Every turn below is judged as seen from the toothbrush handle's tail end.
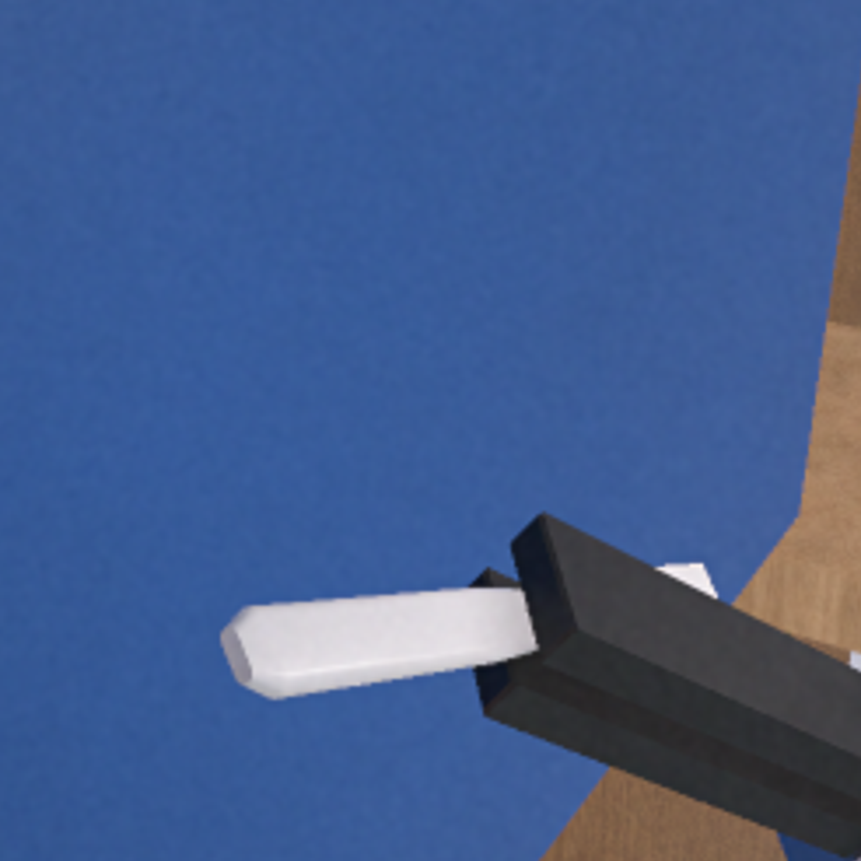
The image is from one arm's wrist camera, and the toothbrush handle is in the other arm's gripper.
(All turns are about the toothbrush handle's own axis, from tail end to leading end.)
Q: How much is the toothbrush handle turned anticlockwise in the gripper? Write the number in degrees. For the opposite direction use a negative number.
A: 13
